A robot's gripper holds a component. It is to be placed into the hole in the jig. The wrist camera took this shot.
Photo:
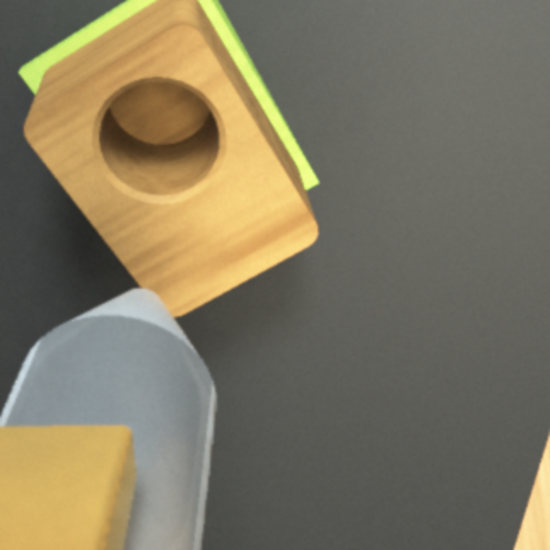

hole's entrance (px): (159, 142)
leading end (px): (142, 306)
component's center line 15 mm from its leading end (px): (128, 360)
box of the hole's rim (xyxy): [98, 84, 219, 197]
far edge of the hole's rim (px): (158, 197)
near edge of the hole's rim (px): (161, 83)
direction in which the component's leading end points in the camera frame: [0.01, -0.53, 0.85]
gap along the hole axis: 81 mm
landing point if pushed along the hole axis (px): (149, 126)
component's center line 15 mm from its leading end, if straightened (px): (140, 360)
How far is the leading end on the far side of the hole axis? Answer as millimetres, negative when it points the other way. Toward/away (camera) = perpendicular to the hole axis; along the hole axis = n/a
-4
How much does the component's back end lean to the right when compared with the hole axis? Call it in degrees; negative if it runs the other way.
-7
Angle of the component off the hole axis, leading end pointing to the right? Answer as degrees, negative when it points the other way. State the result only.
7
